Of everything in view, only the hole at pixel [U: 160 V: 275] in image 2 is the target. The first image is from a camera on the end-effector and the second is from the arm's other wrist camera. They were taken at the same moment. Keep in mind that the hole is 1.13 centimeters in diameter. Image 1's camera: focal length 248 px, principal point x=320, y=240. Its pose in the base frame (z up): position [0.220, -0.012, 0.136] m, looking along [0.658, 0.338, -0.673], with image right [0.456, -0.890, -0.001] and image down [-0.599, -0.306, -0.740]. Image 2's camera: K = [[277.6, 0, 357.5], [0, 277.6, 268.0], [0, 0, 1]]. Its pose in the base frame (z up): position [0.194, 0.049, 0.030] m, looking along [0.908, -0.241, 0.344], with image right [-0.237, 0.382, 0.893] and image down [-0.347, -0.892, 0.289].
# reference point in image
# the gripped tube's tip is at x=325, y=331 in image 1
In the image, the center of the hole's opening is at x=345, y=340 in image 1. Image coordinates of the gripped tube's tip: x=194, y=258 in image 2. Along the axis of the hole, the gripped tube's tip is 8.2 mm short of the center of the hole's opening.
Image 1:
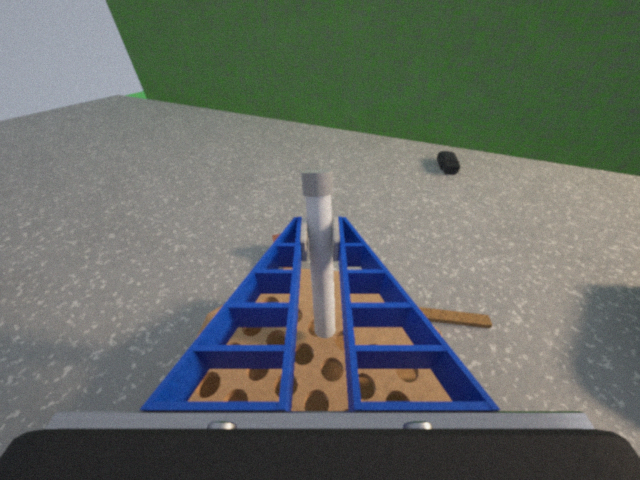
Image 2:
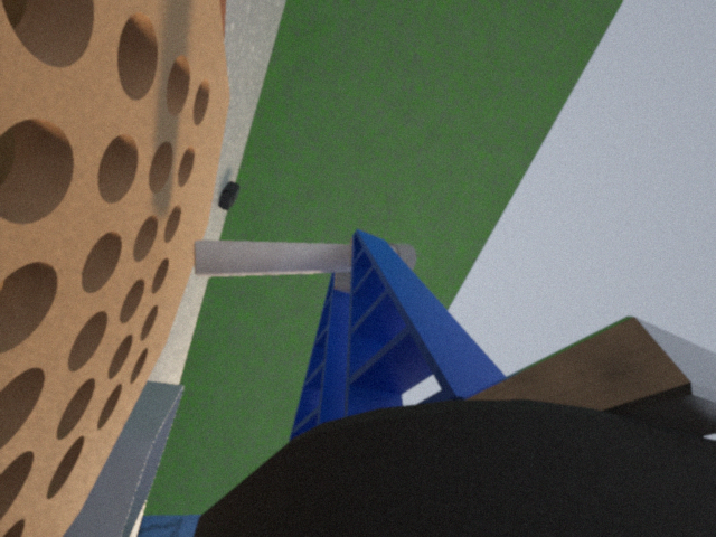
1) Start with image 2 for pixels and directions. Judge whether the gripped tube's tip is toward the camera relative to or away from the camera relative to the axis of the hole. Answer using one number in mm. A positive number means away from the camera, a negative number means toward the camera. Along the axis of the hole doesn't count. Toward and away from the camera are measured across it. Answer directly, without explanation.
-8

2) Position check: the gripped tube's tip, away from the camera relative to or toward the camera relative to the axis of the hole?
toward

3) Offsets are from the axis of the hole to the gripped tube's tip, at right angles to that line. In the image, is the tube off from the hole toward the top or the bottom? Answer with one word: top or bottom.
top

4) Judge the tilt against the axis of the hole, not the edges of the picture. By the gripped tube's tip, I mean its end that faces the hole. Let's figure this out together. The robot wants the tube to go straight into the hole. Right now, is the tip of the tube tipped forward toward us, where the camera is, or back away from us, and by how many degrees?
Forward toward us, 11 degrees.

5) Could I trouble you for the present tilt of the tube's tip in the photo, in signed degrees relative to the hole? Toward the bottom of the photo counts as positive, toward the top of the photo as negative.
+18°

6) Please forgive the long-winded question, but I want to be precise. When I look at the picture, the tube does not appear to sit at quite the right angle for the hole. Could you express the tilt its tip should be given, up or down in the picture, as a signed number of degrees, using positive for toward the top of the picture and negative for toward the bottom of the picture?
+18°
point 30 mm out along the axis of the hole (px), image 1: x=349, y=309
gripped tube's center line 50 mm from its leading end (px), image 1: x=320, y=241
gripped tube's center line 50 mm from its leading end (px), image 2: x=346, y=258
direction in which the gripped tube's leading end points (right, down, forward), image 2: [-0.84, 0.02, -0.54]
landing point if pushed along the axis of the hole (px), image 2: x=161, y=249
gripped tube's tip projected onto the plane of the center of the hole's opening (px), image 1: x=324, y=339

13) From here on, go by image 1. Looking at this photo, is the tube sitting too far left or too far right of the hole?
It's sitting too far left.

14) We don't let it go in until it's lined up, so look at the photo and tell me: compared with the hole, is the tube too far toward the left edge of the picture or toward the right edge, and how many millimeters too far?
Toward the left edge, 11 mm

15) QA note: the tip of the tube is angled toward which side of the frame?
Right

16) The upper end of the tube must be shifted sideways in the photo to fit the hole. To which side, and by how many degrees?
Right, 5°
